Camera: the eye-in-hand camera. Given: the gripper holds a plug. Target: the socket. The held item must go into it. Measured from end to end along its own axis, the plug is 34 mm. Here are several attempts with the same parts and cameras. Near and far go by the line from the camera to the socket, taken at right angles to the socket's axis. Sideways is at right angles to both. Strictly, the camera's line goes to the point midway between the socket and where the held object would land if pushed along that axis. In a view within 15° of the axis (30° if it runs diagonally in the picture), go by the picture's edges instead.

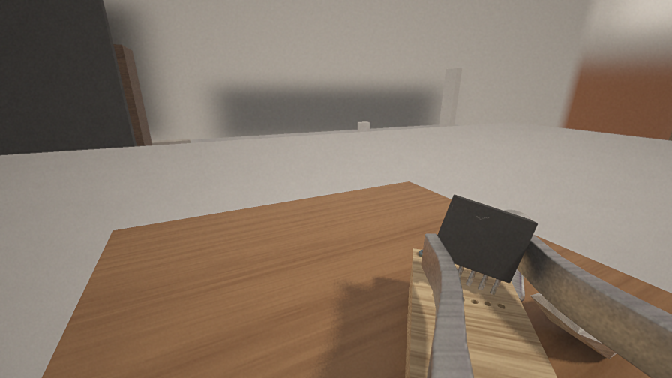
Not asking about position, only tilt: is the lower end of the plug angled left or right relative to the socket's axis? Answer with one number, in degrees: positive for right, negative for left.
-11

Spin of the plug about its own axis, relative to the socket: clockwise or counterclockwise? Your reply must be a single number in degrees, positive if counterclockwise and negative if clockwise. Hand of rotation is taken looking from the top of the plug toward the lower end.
3

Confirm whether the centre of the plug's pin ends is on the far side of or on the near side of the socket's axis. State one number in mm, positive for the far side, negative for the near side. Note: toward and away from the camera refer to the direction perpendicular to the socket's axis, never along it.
4.2

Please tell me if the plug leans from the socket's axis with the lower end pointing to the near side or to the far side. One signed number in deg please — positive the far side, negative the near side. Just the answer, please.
-15

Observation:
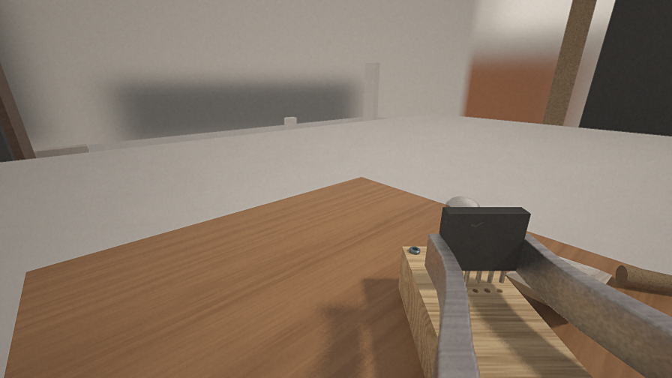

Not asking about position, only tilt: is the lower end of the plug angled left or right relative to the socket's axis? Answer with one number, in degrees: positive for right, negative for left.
0

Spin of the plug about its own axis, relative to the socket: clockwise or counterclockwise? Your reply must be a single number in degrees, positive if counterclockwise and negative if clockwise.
0

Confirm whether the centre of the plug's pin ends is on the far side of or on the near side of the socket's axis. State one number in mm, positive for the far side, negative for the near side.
0.0

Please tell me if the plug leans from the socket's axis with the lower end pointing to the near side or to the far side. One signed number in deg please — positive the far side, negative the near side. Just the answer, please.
0
